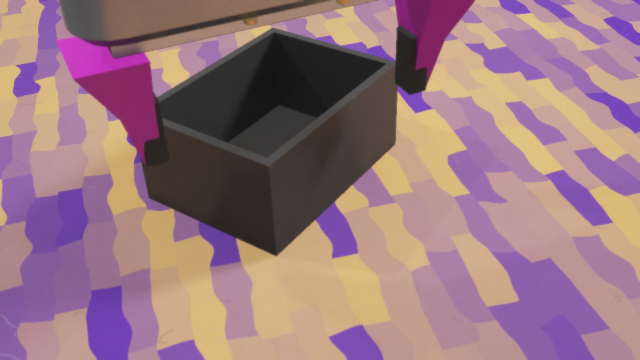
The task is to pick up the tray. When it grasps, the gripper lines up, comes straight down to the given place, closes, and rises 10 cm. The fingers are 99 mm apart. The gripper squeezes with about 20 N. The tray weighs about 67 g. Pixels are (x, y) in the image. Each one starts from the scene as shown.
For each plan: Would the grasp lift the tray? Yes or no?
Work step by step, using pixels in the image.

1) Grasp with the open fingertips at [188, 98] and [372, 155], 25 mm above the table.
Way in: clear.
The fingers overlap it by 19 mm from their tips.
Width at the pads: 71 mm
Once gripped, the pads press on it head-on.
Weight: about 67 g
Center of mass: [275, 138], 2 mm horizontally from the middle of where it's gripped
The pads can hold that.
Answer: Yes

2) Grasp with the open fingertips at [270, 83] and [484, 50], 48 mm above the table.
Way in: clear.
Between the pads: nothing. They close 3 mm short of it.
Answer: No
